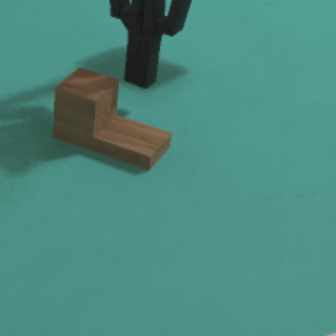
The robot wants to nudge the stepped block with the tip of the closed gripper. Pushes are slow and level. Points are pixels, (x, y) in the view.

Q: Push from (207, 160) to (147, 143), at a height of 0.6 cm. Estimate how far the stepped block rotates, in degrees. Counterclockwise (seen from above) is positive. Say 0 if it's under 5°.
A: 0
